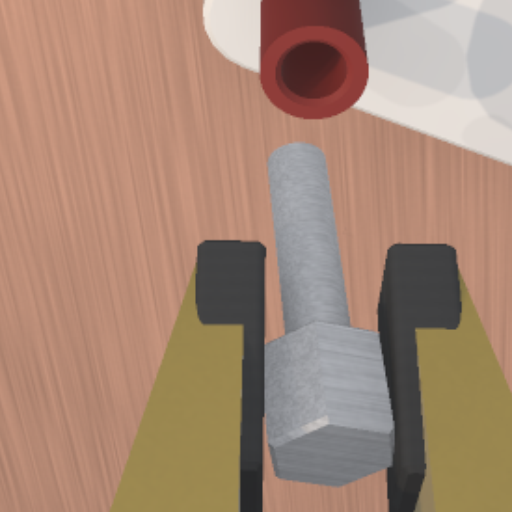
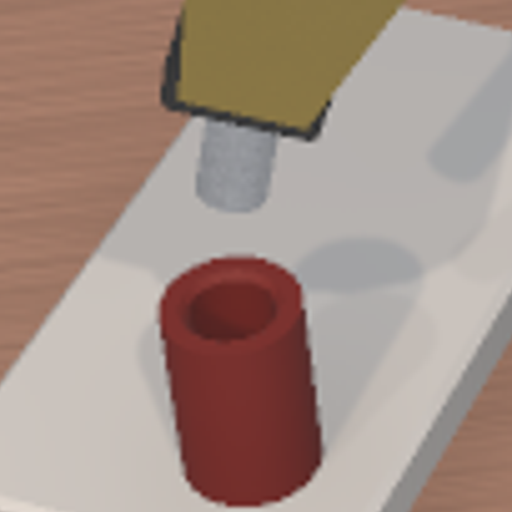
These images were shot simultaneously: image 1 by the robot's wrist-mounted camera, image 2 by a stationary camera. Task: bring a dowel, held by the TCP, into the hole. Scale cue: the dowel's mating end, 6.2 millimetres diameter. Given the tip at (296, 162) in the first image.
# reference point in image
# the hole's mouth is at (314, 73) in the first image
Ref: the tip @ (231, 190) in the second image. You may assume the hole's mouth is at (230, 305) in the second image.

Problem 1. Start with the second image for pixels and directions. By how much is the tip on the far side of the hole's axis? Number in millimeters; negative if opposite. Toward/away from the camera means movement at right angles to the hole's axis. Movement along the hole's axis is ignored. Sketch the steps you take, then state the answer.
The second image: tip at (231, 190), hole at (230, 305)
The first image: tip at (296, 162), hole at (314, 73)
Let g be the gap along the axis, d the offset away from the second image's camera, and s the offset to the right in the second image
s ≈ 1.4 mm
In the second image it looks 9.5 mm out along the axis: 0.74 g + 0.68 d = 9.5
In the first image it looks -2.4 mm across the axis (right is positive): 1.0 d + 0.08 s = -2.4
Solving: g = 15.1 mm, d = -2.5 mm
So: -2.5
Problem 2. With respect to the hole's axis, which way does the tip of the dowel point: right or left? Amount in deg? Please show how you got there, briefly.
Tip at (231, 190)
10 mm back along its center line: (247, 95)
If it were straight, that would be at (218, 100)
The difference has a component of 29.8 px right
At about 12.19 px/mm, that's 29.8 / 12.19 = 2.4 mm
Its back end leans asin(2.4 / 10) = 14° that way, so its tip points left
So: left, 14°
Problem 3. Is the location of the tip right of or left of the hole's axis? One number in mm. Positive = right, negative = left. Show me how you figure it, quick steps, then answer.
Tip at (231, 190), hole at (230, 305)
Gap along the axis ≈ 15.3 mm
Pushed straight in, it lands at (250, 322)
Its miss has a component of 16.8 px right
Scale that way ≈ 11.65 px/mm
Offset = 16.8 / 11.65 = 1.4 mm
So: 1.4
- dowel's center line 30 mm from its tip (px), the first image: (329, 420)
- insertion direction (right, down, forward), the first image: [0.02, -0.50, 0.86]
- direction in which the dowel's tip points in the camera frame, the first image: [-0.06, -0.69, 0.72]
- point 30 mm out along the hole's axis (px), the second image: (191, 40)
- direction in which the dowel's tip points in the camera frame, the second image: [-0.25, 0.81, 0.54]
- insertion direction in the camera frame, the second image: [-0.02, 0.77, 0.64]
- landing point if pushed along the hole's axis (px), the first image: (294, 86)
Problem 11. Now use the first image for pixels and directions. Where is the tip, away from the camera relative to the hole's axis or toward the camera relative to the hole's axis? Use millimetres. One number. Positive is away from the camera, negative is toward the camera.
1.7
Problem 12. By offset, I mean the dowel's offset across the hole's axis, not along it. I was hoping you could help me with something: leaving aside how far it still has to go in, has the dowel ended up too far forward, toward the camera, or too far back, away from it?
back
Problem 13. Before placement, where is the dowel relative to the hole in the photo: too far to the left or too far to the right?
It's too far to the left.
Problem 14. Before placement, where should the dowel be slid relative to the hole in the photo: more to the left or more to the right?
It should be slid more to the right.
